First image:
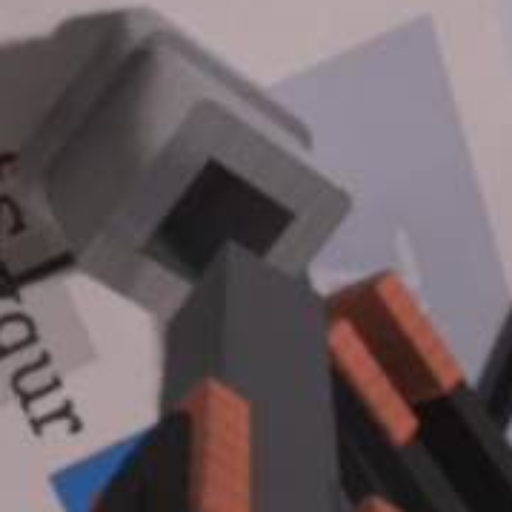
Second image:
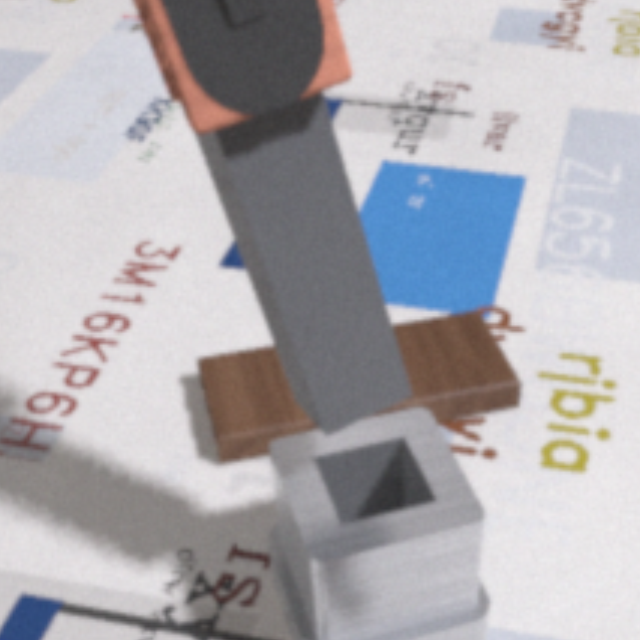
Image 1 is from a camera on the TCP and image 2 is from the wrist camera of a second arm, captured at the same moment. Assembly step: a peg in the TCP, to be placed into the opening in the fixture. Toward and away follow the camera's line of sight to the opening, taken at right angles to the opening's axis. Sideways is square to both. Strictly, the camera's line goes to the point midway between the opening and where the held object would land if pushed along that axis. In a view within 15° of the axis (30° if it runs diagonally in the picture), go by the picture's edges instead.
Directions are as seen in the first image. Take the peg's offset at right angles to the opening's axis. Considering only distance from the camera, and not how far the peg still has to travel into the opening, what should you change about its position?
Move it closer to the camera
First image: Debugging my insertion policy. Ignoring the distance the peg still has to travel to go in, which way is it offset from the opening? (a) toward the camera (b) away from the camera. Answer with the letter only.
b
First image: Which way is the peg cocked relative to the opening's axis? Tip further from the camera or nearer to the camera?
further
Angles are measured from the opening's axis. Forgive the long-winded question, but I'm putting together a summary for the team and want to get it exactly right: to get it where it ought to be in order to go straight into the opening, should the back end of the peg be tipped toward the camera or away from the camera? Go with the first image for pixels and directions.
Away
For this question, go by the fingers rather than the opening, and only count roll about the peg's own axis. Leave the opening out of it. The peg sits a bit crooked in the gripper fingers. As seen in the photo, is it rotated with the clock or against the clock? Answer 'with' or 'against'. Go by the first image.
against
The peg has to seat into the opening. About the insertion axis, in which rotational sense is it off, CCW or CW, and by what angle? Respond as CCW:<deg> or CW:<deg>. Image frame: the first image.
CCW:6.6
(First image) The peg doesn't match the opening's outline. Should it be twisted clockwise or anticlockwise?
clockwise
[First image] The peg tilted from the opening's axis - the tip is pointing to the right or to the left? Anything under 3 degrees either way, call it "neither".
right
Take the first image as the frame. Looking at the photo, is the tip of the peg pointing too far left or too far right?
It's pointing too far right.
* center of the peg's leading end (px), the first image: (244, 308)
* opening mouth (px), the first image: (218, 233)
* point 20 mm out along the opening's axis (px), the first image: (275, 312)
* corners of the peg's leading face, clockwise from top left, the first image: (227, 238), (322, 294), (260, 376), (167, 323)
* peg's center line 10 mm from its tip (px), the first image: (244, 355)
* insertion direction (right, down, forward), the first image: [-0.31, -0.39, 0.87]
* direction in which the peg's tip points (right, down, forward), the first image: [0.00, -0.40, 0.92]
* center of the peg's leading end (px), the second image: (352, 398)
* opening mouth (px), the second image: (374, 478)
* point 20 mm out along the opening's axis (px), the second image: (371, 362)
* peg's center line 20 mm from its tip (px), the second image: (302, 250)
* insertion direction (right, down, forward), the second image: [-0.01, 0.67, 0.74]
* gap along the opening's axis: 14.9 mm
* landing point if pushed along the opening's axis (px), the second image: (355, 482)
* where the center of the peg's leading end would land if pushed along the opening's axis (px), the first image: (204, 250)
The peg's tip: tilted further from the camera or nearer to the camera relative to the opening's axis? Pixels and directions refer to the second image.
nearer
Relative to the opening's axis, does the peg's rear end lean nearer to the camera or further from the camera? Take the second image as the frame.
further
